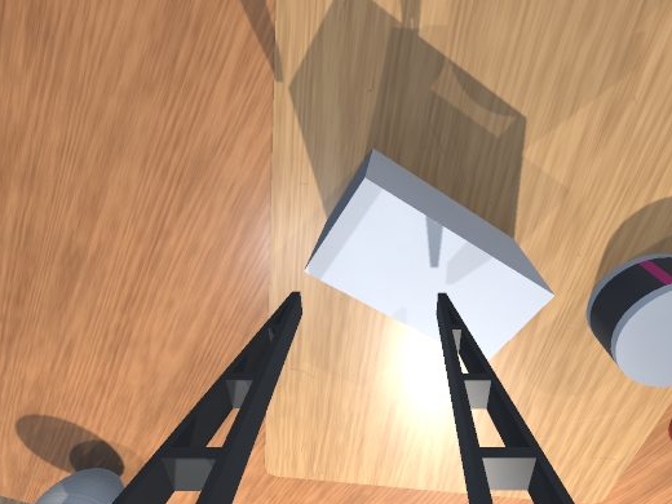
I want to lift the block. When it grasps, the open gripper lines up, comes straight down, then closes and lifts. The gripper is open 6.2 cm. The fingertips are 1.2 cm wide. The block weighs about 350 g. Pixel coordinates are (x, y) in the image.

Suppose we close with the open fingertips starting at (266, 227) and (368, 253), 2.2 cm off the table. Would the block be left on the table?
Yes
